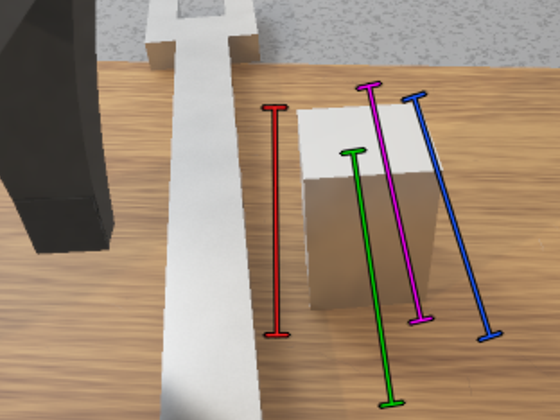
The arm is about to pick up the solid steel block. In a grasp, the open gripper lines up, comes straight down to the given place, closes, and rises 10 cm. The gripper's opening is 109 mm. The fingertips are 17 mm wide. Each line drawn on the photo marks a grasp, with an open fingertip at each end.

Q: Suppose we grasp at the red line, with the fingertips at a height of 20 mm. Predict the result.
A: A finger catches its edge, and pushes it aside.
